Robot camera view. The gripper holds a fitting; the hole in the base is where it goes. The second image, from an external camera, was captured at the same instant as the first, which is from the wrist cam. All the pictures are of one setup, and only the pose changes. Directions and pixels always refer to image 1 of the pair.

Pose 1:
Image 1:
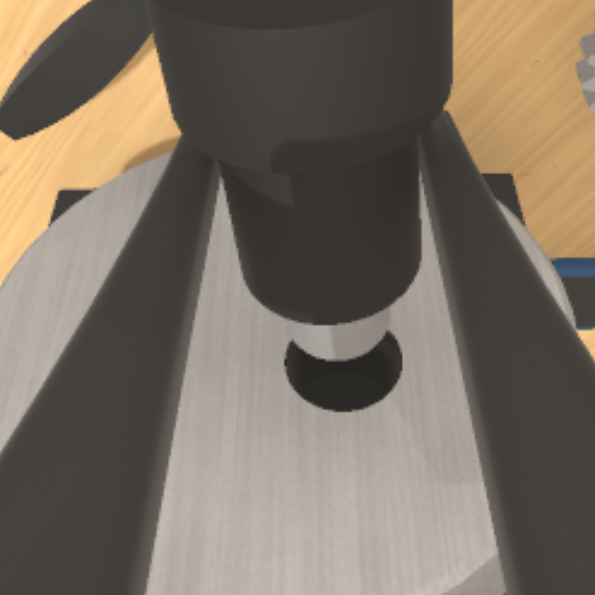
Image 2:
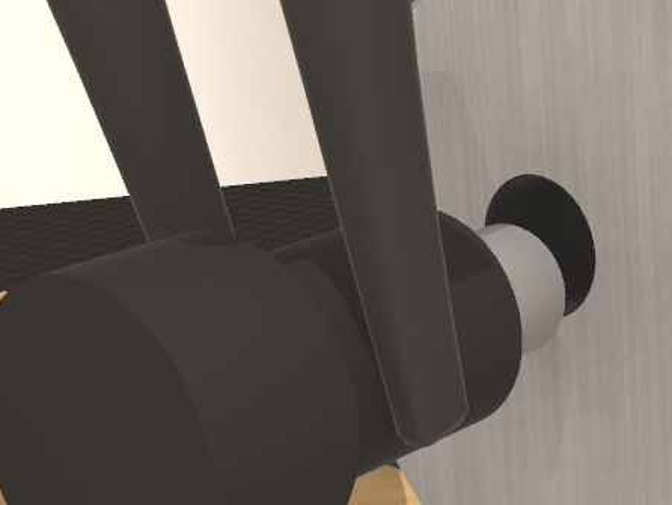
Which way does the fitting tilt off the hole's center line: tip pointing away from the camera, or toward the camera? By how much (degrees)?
0 degrees
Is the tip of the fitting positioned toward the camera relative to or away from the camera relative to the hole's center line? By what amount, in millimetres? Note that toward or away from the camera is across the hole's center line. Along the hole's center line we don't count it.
away, 5.0 mm
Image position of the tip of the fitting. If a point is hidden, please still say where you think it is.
(338, 319)
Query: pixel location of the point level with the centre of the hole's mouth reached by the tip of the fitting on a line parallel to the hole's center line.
(339, 340)

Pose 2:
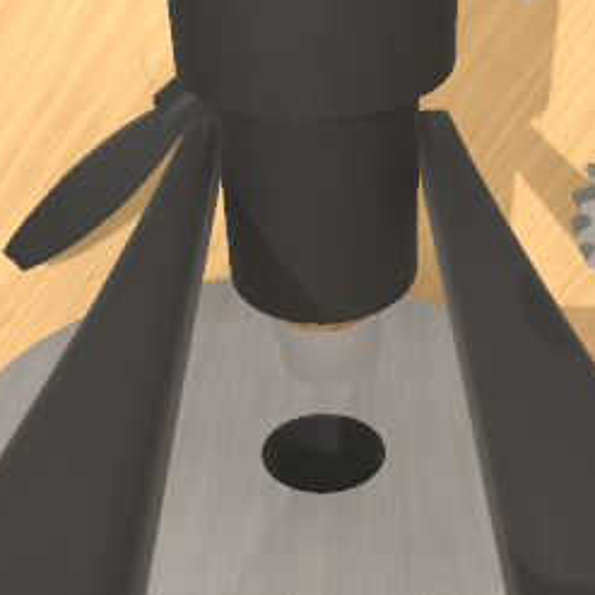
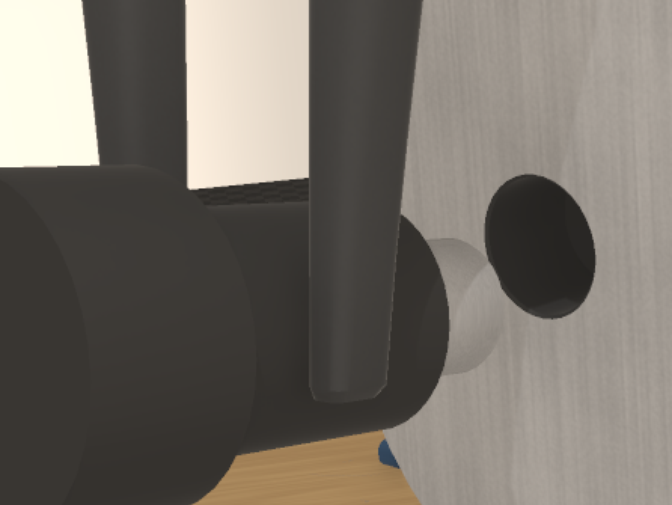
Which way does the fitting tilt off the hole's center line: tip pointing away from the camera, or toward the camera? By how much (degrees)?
away, 10 degrees
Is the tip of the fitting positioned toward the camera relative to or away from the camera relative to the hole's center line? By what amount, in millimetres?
away, 5.2 mm
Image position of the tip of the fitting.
(327, 348)
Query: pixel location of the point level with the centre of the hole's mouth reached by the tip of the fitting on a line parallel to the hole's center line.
(328, 434)

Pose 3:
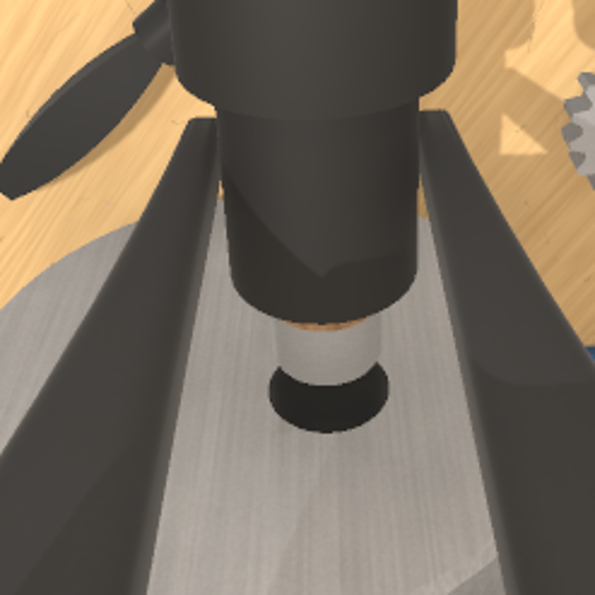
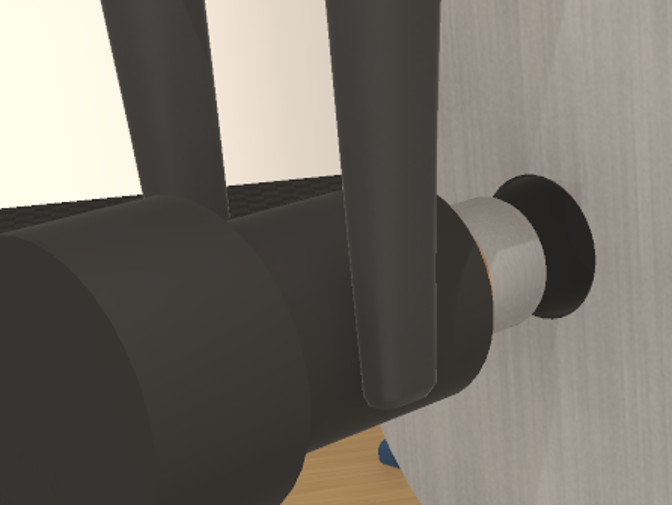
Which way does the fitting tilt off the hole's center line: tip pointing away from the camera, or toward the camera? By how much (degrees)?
0 degrees
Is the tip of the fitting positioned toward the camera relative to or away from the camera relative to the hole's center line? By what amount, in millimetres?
0.0 mm
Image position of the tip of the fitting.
(327, 348)
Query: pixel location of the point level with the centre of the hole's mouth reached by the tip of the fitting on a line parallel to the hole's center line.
(328, 387)

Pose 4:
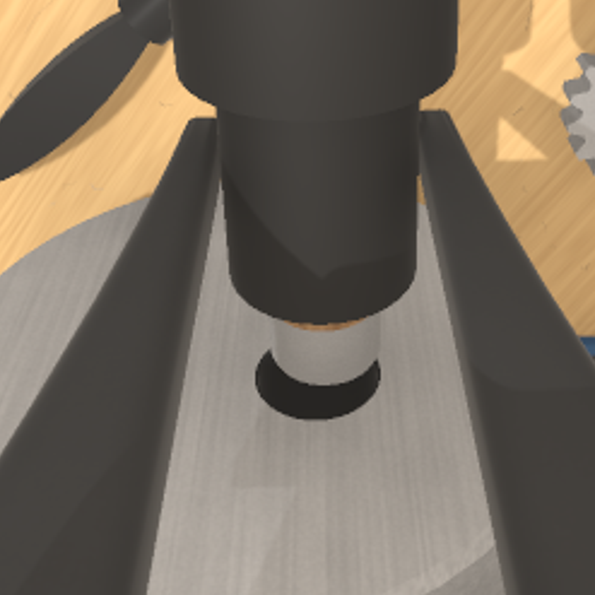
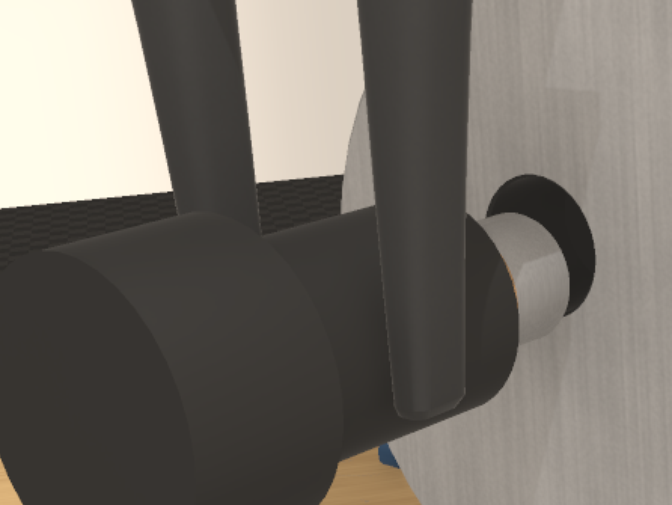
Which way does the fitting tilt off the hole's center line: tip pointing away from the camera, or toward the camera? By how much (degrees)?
0 degrees
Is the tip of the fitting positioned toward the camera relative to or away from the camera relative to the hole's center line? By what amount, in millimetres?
away, 4.4 mm
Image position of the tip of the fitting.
(325, 347)
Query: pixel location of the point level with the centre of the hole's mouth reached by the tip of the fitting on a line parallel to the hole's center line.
(326, 357)

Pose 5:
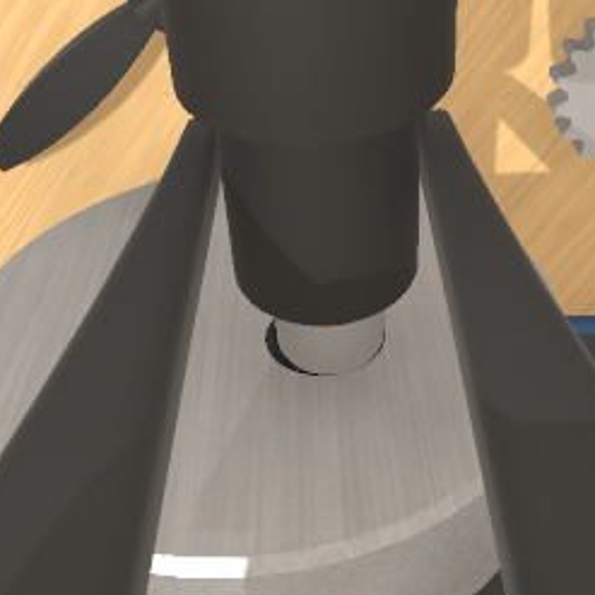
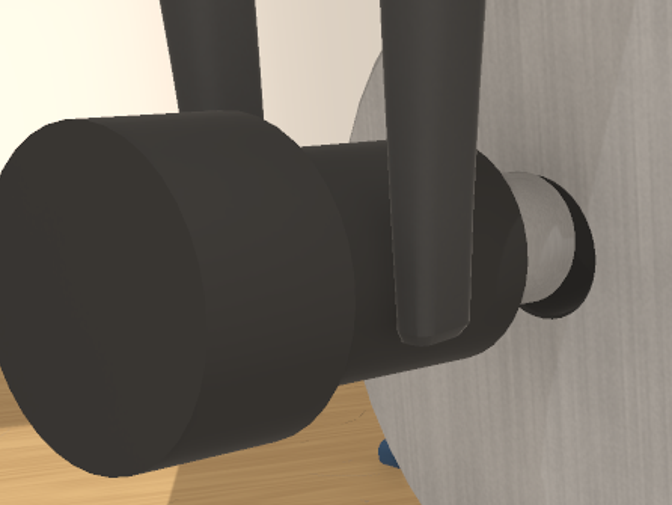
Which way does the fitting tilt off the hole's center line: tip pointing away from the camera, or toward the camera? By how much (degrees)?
away, 7 degrees
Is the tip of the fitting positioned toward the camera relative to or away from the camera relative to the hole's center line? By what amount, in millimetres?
toward, 2.0 mm
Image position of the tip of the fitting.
(331, 335)
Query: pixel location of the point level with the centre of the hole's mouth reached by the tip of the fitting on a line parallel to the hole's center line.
(331, 341)
